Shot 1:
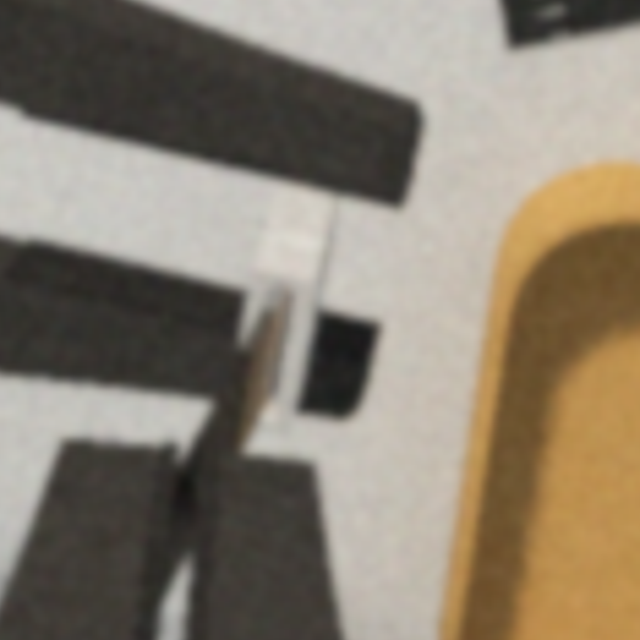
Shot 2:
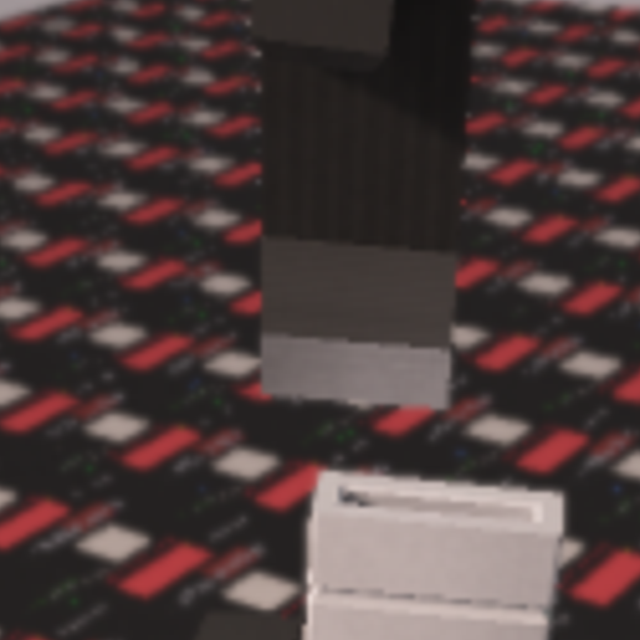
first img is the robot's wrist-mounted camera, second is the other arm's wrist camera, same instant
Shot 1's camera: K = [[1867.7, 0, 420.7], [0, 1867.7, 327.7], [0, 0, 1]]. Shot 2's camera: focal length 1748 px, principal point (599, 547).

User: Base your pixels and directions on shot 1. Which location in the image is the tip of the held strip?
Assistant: (273, 343)
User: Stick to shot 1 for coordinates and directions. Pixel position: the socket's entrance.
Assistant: (271, 355)
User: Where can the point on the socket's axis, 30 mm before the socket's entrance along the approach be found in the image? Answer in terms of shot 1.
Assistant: (206, 607)
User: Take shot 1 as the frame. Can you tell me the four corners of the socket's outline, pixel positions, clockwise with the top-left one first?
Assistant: (270, 292), (294, 297), (272, 416), (249, 412)
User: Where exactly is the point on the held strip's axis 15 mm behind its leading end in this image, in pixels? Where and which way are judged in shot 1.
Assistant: (214, 453)
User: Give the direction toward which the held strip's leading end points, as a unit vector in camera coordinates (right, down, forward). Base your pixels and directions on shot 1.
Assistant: [0.19, -0.48, 0.85]
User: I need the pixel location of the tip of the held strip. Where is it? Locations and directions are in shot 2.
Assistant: (355, 397)
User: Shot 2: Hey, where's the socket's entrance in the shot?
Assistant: (440, 502)
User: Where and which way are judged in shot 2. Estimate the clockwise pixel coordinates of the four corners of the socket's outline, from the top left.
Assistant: (345, 486), (535, 504), (535, 519), (341, 501)
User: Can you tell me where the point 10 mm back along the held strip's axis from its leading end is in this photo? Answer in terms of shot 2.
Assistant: (360, 242)
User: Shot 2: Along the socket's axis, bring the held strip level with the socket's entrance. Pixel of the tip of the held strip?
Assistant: (350, 492)
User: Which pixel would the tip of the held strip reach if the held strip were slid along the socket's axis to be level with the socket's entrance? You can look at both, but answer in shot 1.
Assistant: (284, 299)
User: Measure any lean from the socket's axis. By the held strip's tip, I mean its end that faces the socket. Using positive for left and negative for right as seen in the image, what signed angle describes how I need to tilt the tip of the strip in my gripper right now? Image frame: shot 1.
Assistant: 7°
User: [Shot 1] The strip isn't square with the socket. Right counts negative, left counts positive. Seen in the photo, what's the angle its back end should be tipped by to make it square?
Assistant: -7°
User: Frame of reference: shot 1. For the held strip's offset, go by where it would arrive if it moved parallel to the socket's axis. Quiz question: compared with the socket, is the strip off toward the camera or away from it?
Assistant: Toward it
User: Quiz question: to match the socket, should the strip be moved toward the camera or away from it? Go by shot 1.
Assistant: Away from it
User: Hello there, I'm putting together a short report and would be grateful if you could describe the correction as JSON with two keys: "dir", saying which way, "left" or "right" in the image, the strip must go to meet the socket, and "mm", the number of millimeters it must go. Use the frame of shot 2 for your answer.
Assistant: {"dir": "right", "mm": 5}
